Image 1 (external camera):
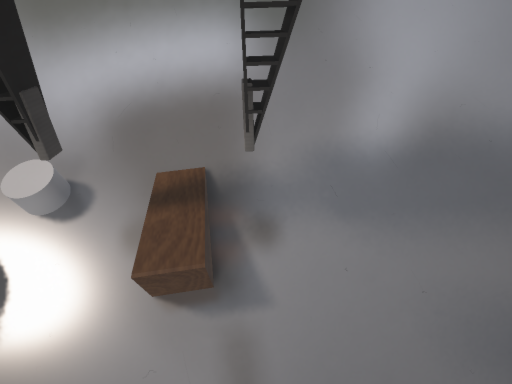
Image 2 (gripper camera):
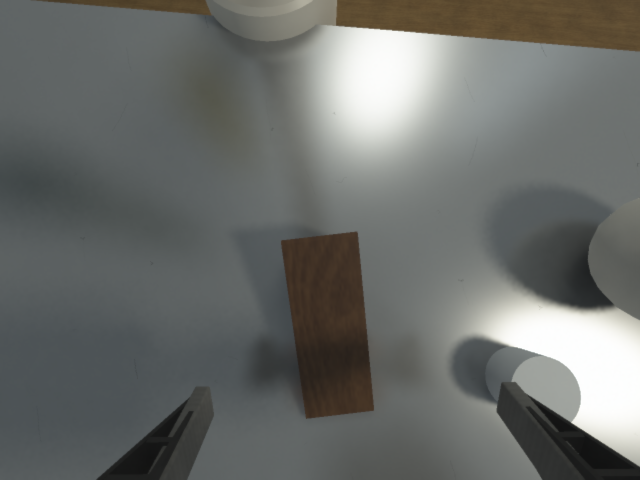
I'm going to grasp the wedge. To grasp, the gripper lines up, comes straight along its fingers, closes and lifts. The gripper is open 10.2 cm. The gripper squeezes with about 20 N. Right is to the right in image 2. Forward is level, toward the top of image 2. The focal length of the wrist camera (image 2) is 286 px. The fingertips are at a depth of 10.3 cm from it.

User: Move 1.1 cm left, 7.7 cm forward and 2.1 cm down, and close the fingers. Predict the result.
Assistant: The fingers miss it, and close on air.
